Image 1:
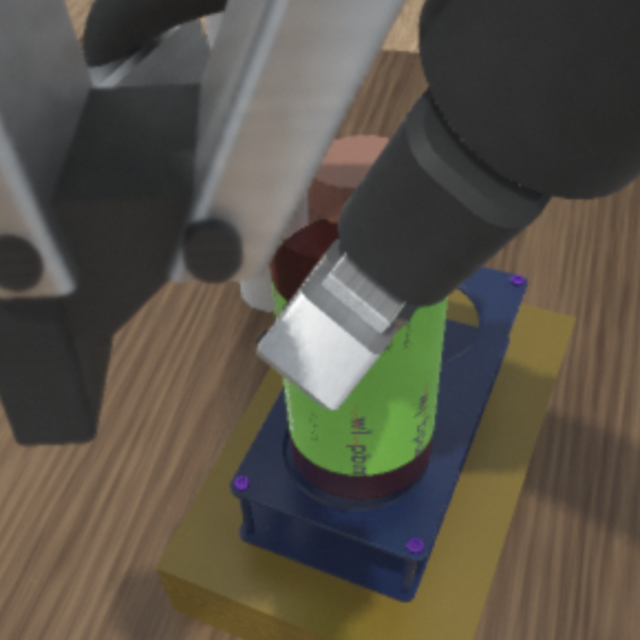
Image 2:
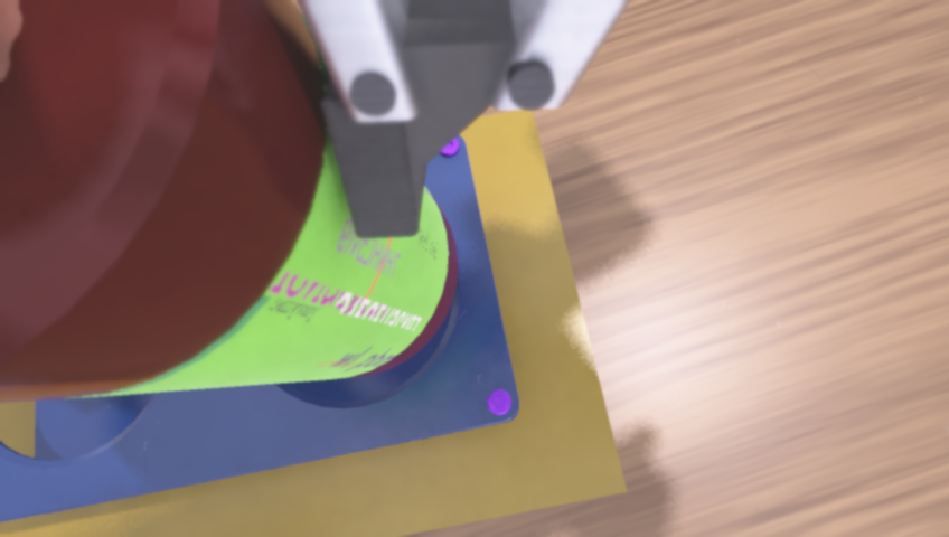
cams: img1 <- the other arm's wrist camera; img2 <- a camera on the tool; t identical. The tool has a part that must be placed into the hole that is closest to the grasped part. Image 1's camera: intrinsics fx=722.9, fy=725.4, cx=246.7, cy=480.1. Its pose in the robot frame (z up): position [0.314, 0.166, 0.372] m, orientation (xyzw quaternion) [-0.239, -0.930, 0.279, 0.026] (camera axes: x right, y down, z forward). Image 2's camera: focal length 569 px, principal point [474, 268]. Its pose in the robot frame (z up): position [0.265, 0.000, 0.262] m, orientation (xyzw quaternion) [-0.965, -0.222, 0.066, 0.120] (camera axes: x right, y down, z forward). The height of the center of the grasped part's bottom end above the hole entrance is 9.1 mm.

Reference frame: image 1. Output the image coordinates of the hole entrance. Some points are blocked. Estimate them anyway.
[355, 446]
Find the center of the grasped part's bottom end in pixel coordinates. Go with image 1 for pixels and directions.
[360, 446]
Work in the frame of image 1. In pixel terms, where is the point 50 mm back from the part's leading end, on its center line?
[360, 361]
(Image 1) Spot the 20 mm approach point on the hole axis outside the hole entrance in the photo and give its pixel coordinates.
[357, 420]
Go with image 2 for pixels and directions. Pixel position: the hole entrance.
[348, 293]
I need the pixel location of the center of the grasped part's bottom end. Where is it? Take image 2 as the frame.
[355, 269]
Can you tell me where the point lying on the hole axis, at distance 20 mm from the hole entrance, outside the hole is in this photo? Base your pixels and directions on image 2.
[326, 277]
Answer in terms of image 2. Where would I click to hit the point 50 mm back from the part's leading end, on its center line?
[269, 229]
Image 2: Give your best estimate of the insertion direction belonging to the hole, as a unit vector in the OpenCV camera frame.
[0.07, 0.26, 0.96]
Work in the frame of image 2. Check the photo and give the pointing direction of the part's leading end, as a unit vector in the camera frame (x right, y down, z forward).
[0.13, 0.16, 0.98]
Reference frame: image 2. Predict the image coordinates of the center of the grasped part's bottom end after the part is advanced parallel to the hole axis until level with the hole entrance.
[363, 277]
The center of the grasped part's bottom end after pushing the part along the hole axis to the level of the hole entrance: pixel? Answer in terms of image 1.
[360, 458]
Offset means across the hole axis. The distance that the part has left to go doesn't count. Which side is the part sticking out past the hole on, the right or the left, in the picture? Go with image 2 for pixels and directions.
right
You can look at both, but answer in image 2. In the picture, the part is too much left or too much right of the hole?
Too much right
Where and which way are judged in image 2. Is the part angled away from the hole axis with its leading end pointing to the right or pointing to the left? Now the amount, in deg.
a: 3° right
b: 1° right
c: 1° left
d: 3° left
a
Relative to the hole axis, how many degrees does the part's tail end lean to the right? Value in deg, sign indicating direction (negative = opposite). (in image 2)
-3
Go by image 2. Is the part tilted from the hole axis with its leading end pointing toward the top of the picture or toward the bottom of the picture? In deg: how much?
Up, 6°
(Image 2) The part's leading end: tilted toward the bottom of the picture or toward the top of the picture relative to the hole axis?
Up
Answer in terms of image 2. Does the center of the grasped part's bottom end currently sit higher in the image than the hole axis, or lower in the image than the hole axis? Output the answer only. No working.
Higher
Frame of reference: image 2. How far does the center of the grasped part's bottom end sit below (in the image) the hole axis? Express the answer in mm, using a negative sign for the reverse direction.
-4.9
